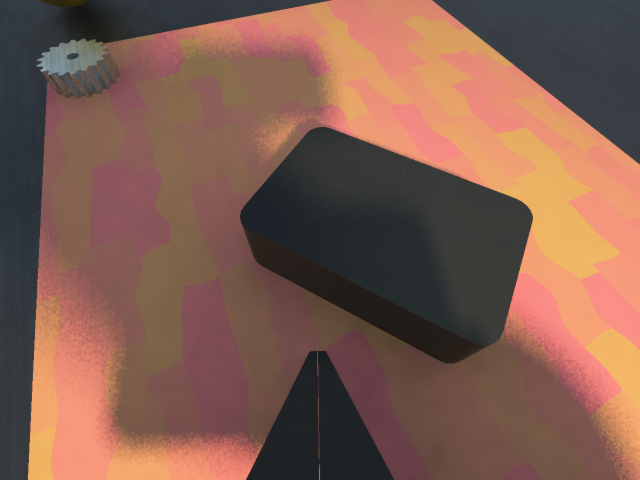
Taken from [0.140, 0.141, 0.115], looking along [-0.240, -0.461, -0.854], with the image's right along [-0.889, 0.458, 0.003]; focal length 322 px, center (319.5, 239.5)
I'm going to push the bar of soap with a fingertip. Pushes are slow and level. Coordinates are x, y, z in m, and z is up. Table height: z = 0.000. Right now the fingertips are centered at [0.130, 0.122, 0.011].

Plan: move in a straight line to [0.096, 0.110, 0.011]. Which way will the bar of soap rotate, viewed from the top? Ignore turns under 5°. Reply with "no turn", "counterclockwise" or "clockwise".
counterclockwise

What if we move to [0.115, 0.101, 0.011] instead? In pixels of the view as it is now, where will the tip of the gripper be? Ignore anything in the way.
[330, 280]

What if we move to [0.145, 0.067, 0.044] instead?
[184, 179]

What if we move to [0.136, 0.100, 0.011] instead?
[272, 303]

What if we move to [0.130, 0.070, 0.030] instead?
[246, 200]

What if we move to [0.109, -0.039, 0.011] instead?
[219, 70]

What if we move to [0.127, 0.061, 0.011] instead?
[255, 209]

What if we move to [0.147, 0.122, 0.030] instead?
[257, 372]
